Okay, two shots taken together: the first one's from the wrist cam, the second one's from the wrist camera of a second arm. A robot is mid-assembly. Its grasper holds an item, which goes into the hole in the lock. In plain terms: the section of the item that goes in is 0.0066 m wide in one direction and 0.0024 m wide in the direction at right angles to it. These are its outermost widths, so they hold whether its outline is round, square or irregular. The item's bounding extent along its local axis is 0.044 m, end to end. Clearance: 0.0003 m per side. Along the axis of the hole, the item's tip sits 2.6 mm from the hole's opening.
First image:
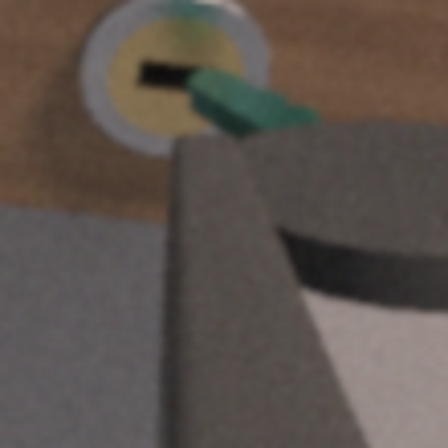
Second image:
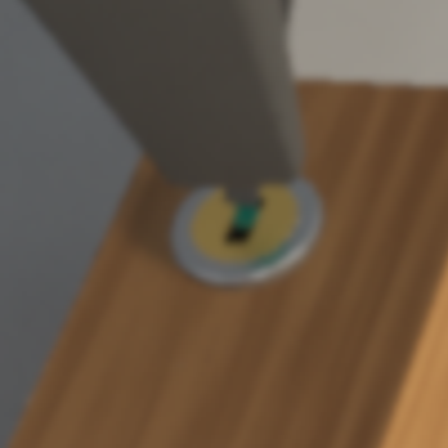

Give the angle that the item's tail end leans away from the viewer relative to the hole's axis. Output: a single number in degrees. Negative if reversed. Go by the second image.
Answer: -20
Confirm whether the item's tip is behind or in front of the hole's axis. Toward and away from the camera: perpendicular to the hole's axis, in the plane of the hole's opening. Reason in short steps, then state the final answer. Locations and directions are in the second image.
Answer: The second image: leading end at (245, 219), hole at (244, 220)
The first image: leading end at (208, 83), hole at (176, 77)
Let g be the gap along the axis, d the offset away from the second image's camera, and s the offset to the right in the second image
s ≈ 0.1 mm
In the second image it looks 0.0 mm out along the axis: 0.71 g + 0.71 d = 0.0
In the first image it looks 2.6 mm across the axis (right is positive): -0.99 d - 0.11 s = 2.6
Solving: g = 2.6 mm, d = -2.6 mm
Final answer: In front
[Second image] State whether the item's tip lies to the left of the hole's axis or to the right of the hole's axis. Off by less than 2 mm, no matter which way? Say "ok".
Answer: ok
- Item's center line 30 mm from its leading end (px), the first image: (395, 197)
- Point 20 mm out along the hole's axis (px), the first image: (226, 229)
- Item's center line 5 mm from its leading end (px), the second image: (247, 198)
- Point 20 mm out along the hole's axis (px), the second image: (198, 96)
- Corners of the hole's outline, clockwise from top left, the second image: (242, 195), (266, 197), (246, 245), (222, 243)
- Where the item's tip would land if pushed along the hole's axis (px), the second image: (250, 235)
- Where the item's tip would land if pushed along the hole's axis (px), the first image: (202, 66)
